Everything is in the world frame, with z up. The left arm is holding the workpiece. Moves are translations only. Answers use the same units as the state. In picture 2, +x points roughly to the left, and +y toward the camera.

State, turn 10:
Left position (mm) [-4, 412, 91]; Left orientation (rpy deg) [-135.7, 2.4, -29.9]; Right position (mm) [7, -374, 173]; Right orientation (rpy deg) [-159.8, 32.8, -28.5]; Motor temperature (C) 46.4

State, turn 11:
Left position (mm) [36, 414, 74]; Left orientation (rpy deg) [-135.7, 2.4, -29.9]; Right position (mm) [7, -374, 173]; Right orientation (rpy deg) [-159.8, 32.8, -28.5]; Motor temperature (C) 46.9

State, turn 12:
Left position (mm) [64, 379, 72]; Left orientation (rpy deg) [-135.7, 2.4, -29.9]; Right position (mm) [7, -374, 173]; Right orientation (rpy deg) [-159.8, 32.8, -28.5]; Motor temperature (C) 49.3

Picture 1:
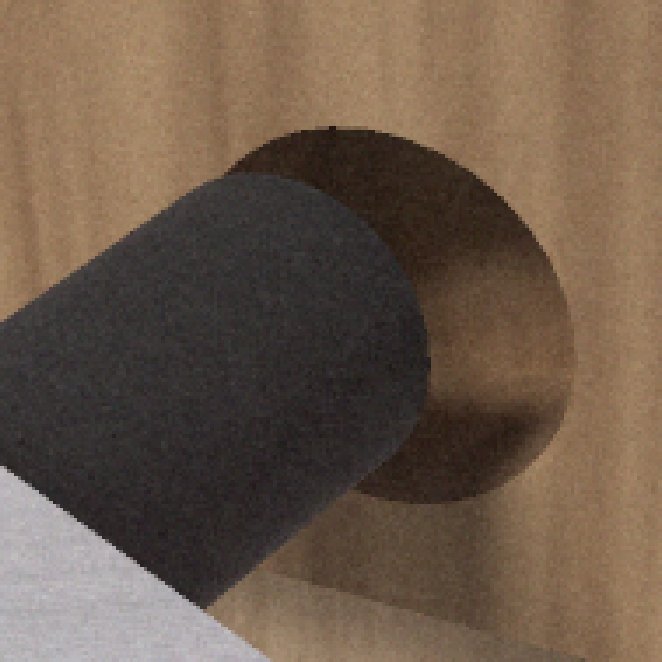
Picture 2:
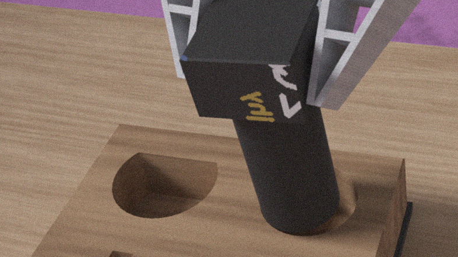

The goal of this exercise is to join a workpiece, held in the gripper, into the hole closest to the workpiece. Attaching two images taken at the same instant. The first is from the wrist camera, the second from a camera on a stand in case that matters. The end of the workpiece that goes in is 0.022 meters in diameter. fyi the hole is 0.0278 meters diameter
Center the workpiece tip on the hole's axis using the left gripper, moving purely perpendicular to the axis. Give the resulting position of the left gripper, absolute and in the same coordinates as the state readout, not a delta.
[62, 375, 72]
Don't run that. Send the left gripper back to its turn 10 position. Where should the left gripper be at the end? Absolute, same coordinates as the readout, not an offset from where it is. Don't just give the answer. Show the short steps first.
Now at [64, 379, 72]
Move by [-68, 33, 19]
x: 64 - 68 = -4
y: 379 + 33 = 412
z: 72 + 19 = 91
=> [-4, 412, 91]
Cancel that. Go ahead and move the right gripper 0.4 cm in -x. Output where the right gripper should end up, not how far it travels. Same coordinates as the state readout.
[3, -374, 173]
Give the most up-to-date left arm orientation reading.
[-135.7, 2.4, -29.9]
